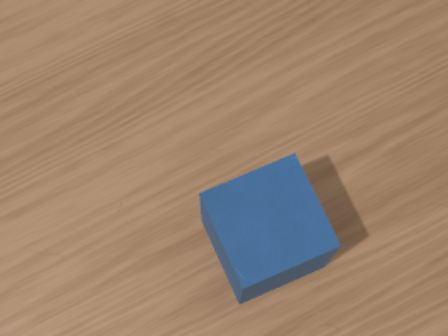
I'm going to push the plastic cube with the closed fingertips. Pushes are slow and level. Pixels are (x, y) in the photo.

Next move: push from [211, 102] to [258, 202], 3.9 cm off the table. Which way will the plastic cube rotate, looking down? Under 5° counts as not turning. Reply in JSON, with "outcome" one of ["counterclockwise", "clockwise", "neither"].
{"outcome": "neither"}
